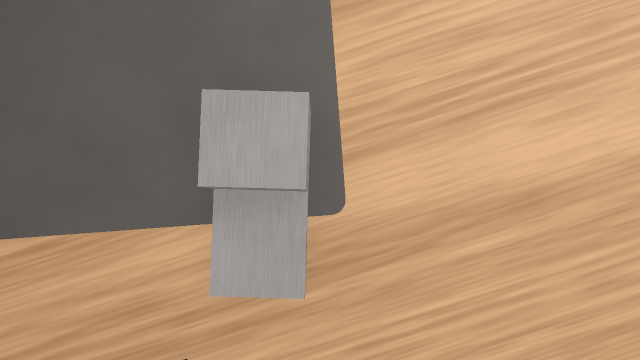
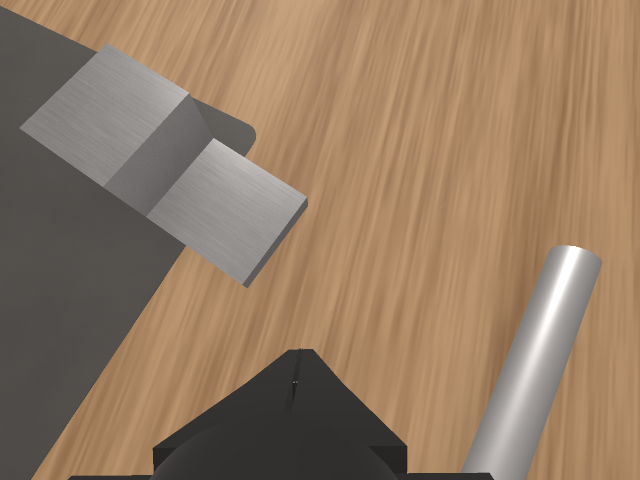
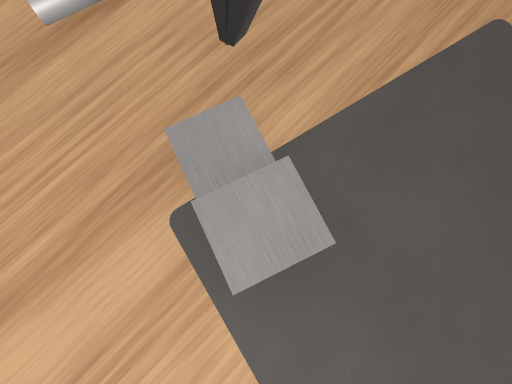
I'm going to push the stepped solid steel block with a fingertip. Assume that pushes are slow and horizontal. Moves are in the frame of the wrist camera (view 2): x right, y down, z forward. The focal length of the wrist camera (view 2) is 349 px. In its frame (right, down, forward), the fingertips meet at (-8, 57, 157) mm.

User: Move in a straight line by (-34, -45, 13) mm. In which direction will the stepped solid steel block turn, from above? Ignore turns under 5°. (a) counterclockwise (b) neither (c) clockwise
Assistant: b

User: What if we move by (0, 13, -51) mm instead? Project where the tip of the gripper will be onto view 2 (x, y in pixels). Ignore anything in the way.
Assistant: (292, 470)
